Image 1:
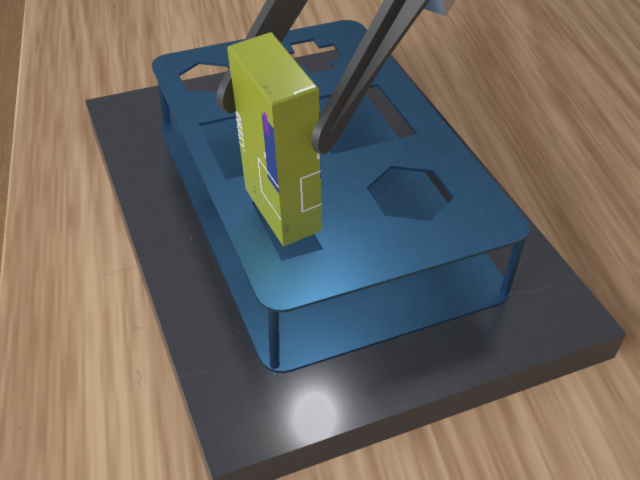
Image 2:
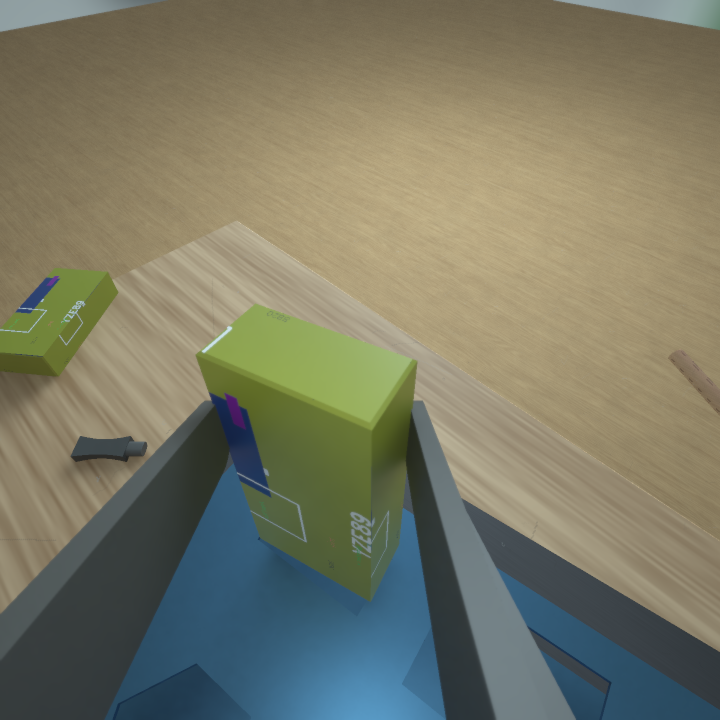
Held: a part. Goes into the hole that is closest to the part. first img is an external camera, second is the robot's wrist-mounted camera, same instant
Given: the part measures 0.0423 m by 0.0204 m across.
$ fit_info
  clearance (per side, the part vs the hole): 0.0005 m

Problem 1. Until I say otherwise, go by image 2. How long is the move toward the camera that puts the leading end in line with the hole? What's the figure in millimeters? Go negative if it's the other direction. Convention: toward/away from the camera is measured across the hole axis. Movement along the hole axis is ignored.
-1.1
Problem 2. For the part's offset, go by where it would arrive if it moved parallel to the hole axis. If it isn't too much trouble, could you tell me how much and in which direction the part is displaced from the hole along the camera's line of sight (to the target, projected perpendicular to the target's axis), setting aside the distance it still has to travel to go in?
1.1 mm toward the camera
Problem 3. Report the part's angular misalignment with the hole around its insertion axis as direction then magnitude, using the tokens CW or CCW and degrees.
CCW 5.9
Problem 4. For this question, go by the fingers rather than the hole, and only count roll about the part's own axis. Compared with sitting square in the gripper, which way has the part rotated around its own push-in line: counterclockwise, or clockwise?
It has rotated clockwise, by 28.7 degrees.
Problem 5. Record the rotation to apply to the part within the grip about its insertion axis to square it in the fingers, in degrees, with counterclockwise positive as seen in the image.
+28.7°
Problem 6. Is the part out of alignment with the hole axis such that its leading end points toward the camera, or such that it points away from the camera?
Toward
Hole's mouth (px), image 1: (286, 225)
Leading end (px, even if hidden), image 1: (282, 210)
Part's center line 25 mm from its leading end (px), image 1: (280, 174)
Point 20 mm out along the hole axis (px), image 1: (286, 195)
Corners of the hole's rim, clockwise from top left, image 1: (251, 202), (291, 192), (323, 249), (281, 260)
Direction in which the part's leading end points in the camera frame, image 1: [0.02, 0.63, 0.77]
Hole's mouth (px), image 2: (323, 549)
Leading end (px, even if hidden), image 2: (329, 542)
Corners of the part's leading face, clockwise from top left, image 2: (295, 494), (395, 546), (369, 599), (264, 538)
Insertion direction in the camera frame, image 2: [0.00, 0.66, 0.75]
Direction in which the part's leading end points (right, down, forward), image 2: [0.01, 0.73, 0.68]
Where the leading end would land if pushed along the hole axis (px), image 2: (330, 550)
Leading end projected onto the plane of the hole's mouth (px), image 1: (283, 222)
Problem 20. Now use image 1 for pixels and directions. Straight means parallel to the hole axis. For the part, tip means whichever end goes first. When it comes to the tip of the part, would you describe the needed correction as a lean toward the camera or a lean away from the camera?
Toward
